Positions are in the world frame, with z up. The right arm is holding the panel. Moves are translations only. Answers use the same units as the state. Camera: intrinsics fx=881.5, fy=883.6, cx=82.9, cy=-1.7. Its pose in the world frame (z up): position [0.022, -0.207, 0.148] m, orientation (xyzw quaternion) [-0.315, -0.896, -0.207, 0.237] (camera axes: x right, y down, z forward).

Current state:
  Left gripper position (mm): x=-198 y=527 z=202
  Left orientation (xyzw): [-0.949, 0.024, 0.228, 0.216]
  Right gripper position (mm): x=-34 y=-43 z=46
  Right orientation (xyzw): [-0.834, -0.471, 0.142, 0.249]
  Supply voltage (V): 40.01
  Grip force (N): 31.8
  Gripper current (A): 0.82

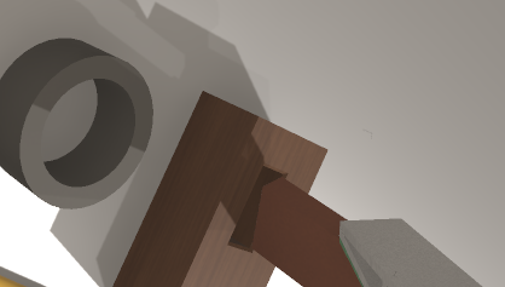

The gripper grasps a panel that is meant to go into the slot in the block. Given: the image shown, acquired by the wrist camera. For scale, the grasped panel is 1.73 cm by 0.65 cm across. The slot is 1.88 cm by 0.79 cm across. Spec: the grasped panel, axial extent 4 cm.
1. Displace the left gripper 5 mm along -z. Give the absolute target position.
x=-198 y=527 z=197
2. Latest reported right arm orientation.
[-0.834, -0.471, 0.142, 0.249]
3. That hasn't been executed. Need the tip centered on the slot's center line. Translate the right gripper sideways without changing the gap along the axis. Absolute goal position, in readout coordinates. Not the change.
x=-34 y=-44 z=46
